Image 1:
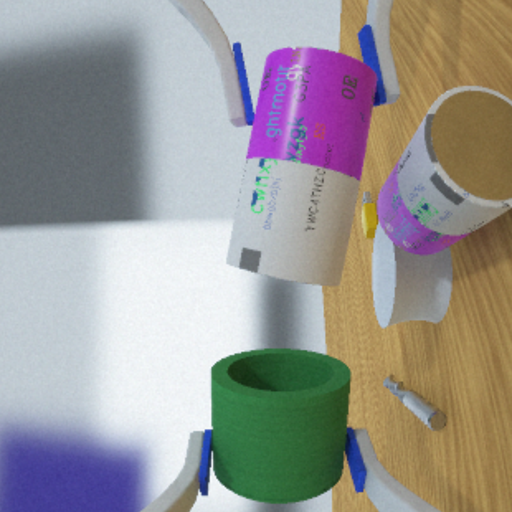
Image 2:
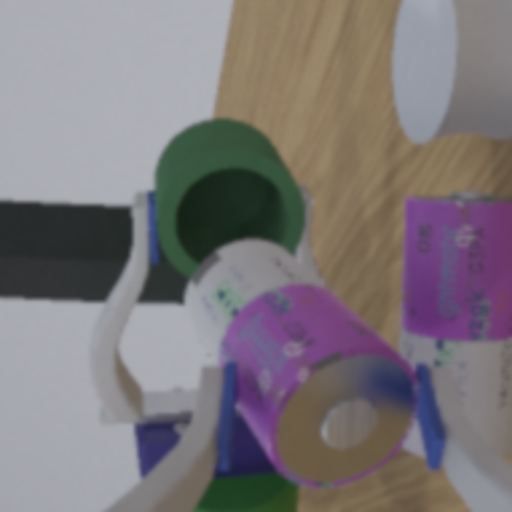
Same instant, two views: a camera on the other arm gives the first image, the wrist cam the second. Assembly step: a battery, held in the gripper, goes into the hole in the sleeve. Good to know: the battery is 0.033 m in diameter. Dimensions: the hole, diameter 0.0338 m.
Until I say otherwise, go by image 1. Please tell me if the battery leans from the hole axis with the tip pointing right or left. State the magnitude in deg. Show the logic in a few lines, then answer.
Tip at [282, 274]
50 mm back along its center line: [315, 103]
If it were straight, that would be at [283, 97]
The difference has a component of 32.6 px right
At about 3.51 px/mm, that's 32.6 / 3.51 = 9.3 mm
Its back end leans asin(9.3 / 50) = 11° that way, so its tip points left
Answer: 11 degrees left
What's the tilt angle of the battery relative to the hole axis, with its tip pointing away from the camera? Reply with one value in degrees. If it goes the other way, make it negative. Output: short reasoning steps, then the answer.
If it were straight, the battery would be seen about 81° from end-on
It's seen about 85° from end-on
Its back end leans 85 - 81 = 4° away from the camera, so its tip points towards the camera
Answer: -4
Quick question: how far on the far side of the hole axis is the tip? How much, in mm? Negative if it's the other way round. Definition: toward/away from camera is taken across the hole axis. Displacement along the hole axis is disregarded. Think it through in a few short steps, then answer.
Image 1: tip at [282, 274], hole at [280, 370]
Image 2: tip at [245, 298], hole at [232, 221]
Let g be the gap along the axis, d the offset away from image 1's camera, and s the offset to the right in image 1
s ≈ 0.1 mm
In image 1 it looks 27.1 mm out along the axis: 0.93 g + 0.36 d = 27.1
In image 2 it looks 20.2 mm out along the axis: 0.4 g - 0.86 d + 0.31 s = 20.2
Solving: g = 32.4 mm, d = -8.4 mm
Answer: -8.4
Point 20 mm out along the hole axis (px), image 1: [281, 309]
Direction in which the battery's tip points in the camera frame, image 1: [-0.19, 0.98, 0.08]
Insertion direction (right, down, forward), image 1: [0.00, 0.99, 0.14]
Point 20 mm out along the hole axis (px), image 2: [241, 249]
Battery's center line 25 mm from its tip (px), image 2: [280, 341]
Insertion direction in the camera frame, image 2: [-0.18, -0.23, 0.96]
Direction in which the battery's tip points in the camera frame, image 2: [-0.36, -0.17, 0.92]
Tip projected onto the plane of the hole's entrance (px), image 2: [230, 247]
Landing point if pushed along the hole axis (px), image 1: [280, 380]
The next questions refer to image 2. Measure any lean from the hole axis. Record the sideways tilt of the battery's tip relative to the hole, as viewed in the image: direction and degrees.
Left, 11°
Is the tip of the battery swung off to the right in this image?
No.
